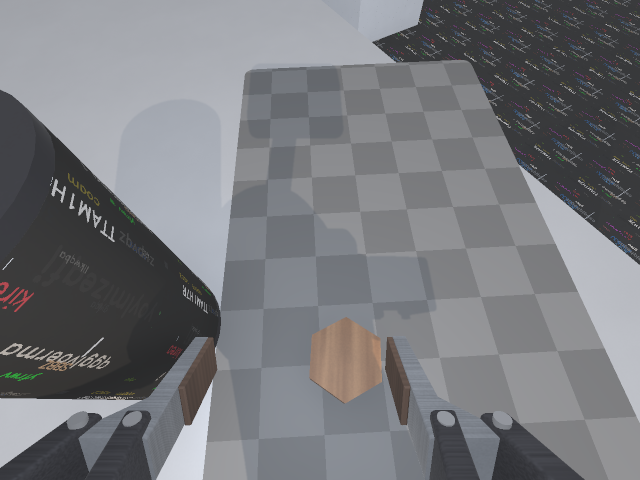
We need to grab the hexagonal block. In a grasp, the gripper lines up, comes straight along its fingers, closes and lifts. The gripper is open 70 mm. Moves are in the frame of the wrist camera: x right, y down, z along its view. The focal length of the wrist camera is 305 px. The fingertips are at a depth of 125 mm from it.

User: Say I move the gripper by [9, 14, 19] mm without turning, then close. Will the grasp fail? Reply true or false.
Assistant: false

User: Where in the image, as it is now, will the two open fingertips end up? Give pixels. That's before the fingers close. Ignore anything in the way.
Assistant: [247, 367] and [395, 367]

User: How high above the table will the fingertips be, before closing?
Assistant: 11 mm
